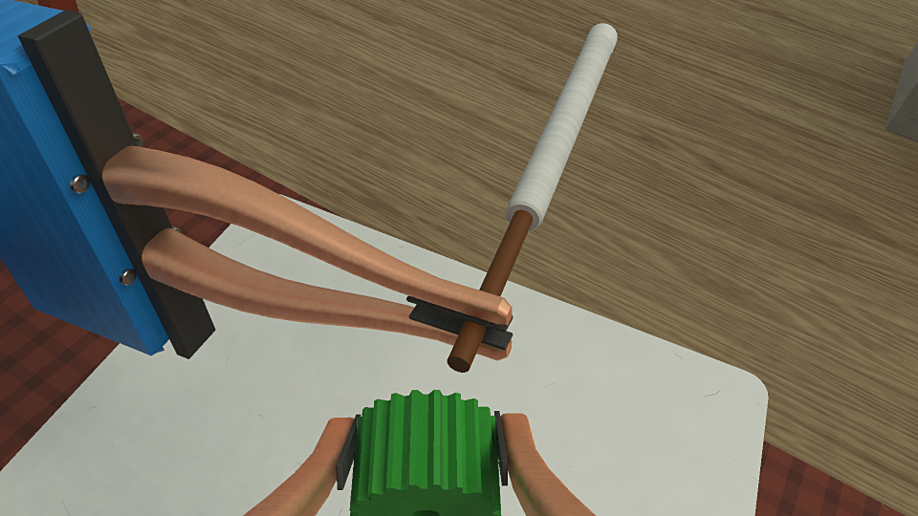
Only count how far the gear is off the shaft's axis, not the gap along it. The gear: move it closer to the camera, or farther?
Closer
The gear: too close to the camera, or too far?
Too far
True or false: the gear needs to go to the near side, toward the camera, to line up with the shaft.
True
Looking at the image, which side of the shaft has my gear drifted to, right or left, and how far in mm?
Left, 0.9 mm
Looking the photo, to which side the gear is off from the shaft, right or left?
Left
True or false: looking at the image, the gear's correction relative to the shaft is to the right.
True
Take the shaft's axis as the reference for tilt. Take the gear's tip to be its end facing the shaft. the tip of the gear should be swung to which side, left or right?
right
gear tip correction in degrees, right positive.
21
